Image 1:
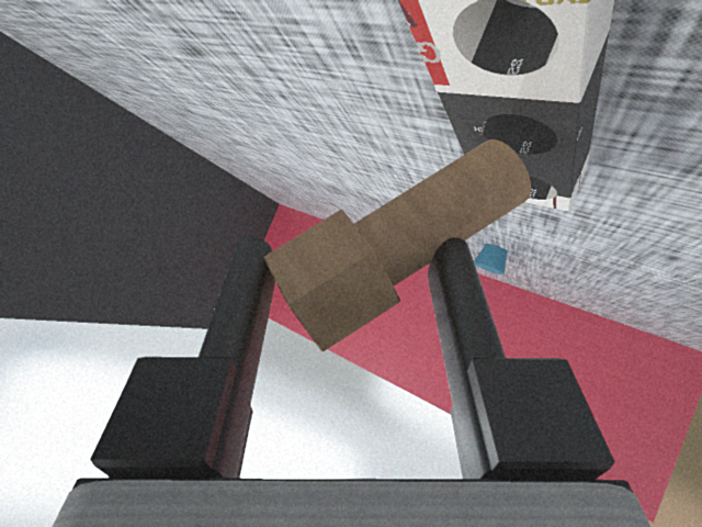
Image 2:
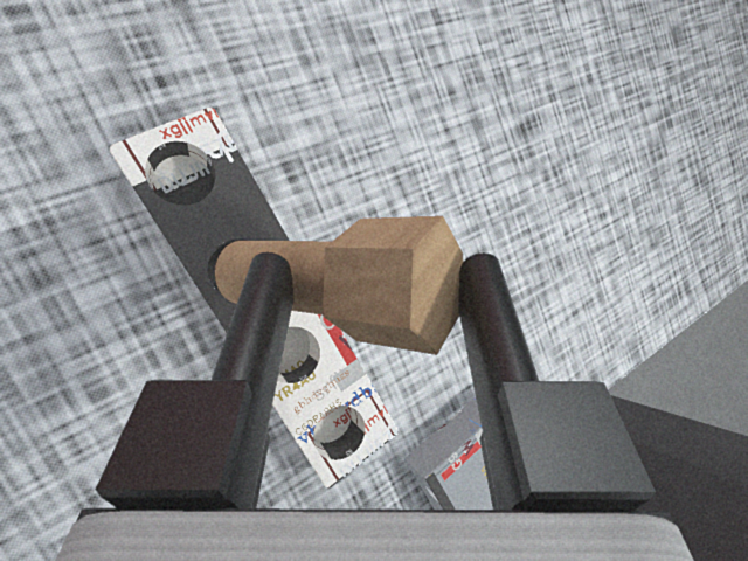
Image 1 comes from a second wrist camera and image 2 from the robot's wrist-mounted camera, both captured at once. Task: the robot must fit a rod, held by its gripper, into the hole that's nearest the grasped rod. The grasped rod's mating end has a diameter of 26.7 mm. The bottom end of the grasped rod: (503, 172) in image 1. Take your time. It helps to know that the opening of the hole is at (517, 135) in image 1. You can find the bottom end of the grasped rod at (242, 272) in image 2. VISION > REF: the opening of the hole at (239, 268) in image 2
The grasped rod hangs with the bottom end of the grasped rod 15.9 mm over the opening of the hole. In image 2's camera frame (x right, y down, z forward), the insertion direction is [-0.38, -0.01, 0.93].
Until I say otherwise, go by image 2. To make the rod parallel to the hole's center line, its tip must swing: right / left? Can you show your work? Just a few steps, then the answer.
Tip at (242, 272)
50 mm back along its center line: (336, 278)
If it were straight, that would be at (254, 271)
The difference has a component of 86.3 px right
At about 3.02 px/mm, that's 86.3 / 3.02 = 28.6 mm
Its back end leans asin(28.6 / 50) = 35° that way, so its tip points left
Answer: Right
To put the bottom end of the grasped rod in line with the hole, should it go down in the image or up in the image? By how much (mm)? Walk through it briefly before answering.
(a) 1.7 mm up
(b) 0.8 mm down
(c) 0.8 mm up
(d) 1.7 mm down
Tip at (242, 272), hole at (239, 268)
Gap along the axis ≈ 15.9 mm
Pushed straight in, it lands at (240, 272)
Its miss has a component of 3.6 px down in the image
Scale that way ≈ 2.17 px/mm
Offset = 3.6 / 2.17 = 1.7 mm
Answer: a
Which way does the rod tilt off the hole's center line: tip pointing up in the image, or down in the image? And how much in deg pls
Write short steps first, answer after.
Tip at (242, 272)
50 mm back along its center line: (336, 278)
If it were straight, that would be at (254, 271)
The difference has a component of 7.6 px down in the image
At about 3.02 px/mm, that's 7.6 / 3.02 = 2.5 mm
Its back end leans asin(2.5 / 50) = 3° that way, so its tip points up in the image
Answer: Up, 3 deg
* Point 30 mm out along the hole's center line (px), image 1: (488, 208)
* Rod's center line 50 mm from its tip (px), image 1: (390, 244)
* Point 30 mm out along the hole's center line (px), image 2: (245, 267)
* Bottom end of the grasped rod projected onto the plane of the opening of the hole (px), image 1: (519, 133)
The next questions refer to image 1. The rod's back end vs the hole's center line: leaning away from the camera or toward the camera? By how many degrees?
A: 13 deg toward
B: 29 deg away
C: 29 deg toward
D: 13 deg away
A
